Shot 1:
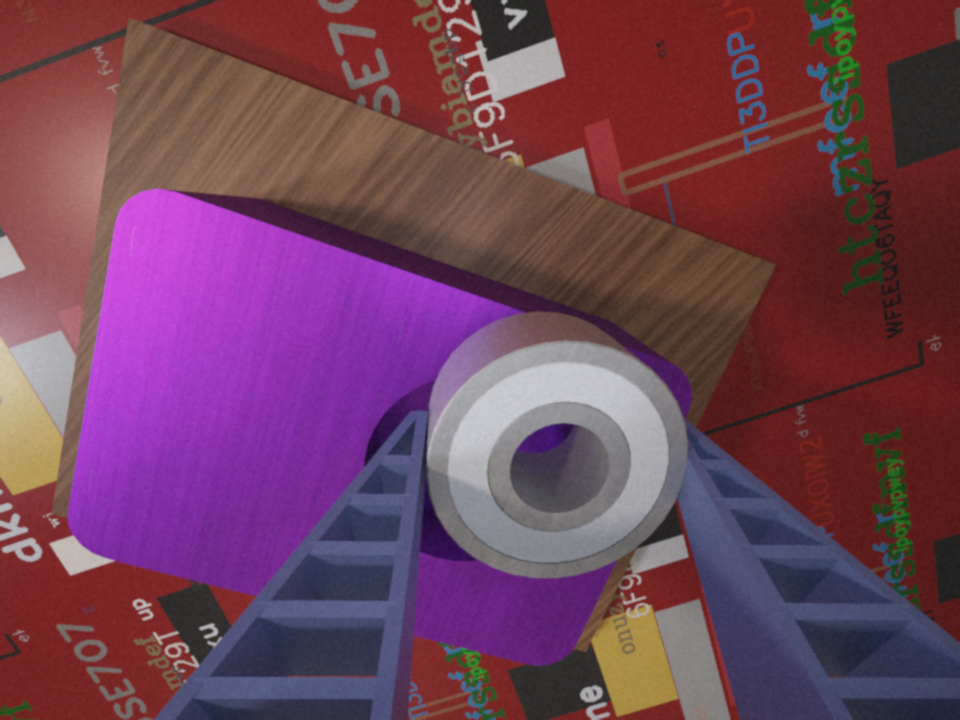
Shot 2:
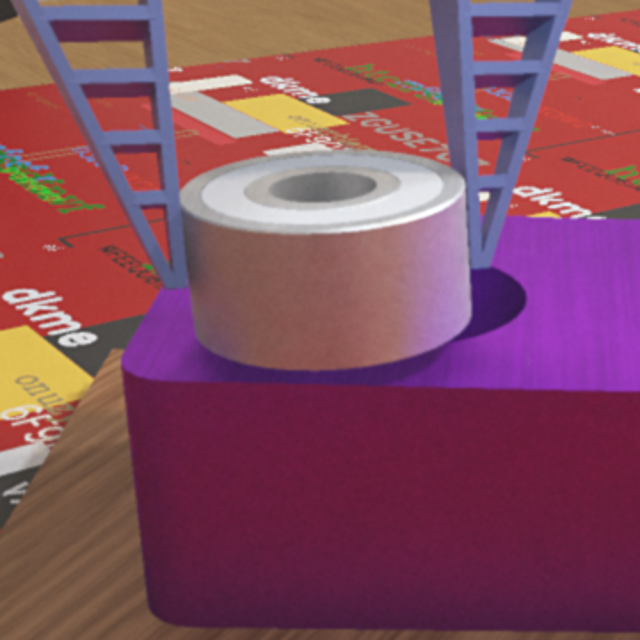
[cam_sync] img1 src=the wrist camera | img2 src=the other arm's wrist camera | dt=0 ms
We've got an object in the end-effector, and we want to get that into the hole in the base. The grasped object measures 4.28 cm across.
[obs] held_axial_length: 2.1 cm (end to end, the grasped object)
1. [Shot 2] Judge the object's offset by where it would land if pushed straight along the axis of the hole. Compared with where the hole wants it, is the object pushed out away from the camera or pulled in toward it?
Pulled in
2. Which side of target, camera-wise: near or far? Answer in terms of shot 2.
Near.
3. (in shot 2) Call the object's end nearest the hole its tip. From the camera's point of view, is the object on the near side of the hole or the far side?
The near side.
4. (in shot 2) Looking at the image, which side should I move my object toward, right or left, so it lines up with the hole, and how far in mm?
Right, 10.2 mm
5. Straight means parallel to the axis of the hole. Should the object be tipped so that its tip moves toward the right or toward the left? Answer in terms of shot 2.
Its tip should move toward the left.
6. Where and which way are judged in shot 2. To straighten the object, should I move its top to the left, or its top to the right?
Top to the right
